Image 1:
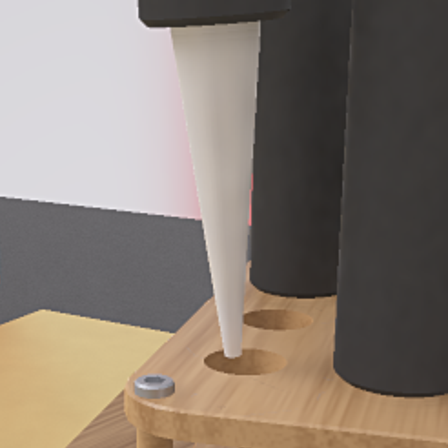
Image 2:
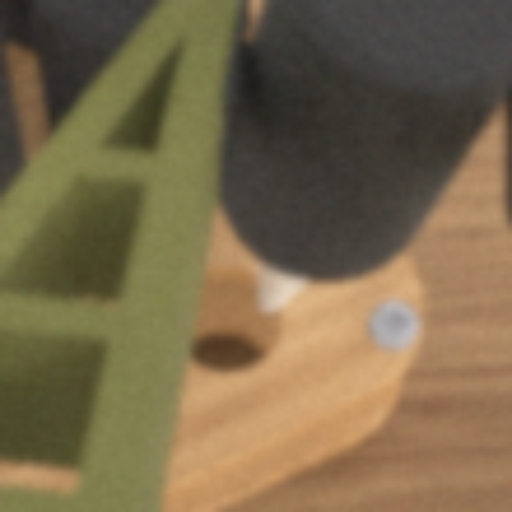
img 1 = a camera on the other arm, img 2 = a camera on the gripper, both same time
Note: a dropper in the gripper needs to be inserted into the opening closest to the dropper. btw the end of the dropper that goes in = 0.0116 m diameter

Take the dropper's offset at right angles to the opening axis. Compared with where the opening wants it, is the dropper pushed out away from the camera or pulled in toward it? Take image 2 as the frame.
Pushed out
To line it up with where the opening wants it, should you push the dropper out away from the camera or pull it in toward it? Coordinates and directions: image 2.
Pull in
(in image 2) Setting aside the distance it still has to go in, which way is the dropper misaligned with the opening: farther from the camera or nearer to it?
Farther
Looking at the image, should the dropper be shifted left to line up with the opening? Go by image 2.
Yes
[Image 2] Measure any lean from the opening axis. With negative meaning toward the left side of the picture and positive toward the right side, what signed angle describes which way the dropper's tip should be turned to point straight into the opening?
+4°
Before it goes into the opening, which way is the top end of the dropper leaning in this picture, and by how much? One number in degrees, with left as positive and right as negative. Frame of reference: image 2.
-4°
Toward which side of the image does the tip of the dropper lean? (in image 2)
Left
